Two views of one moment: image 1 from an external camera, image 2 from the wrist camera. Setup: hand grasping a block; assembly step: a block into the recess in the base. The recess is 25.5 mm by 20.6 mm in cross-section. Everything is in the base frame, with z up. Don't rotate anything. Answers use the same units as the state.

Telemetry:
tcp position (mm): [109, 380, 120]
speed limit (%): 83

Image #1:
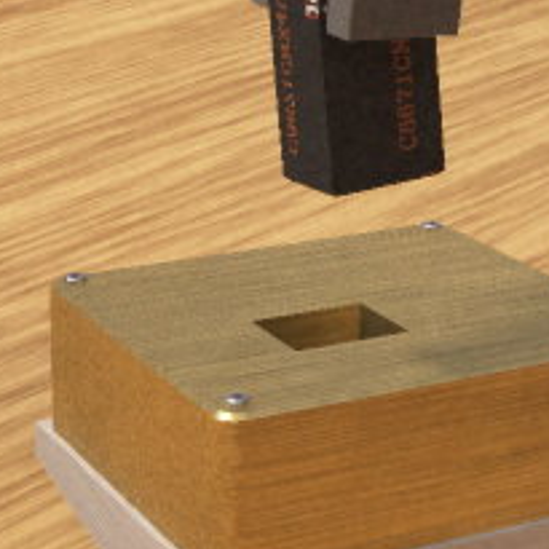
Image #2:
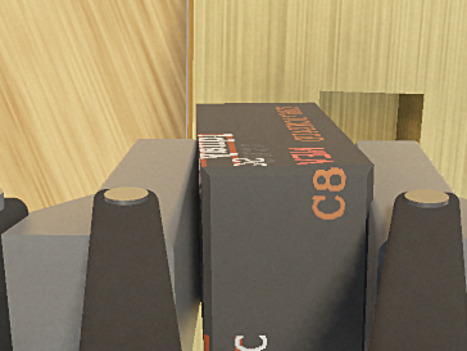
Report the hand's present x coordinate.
109 mm
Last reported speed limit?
83%
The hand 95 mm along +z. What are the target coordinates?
[109, 380, 215]
